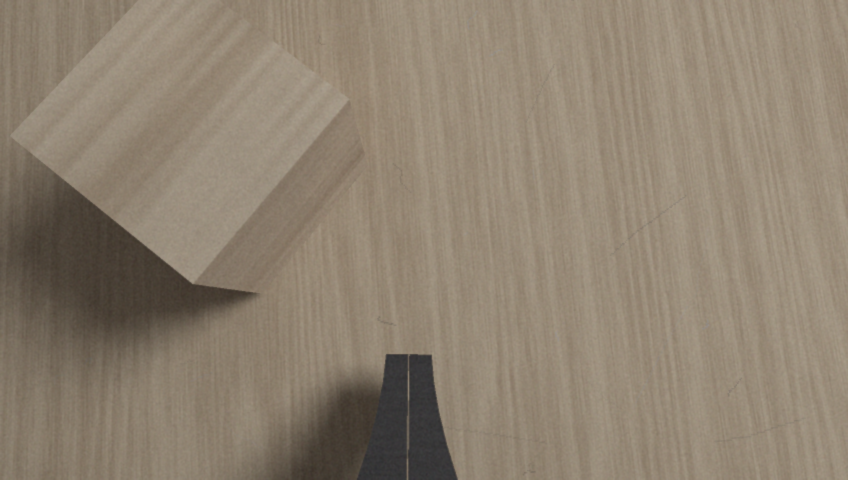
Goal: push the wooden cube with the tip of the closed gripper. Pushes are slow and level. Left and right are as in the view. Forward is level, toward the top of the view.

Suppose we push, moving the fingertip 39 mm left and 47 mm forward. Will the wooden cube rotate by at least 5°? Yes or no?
No
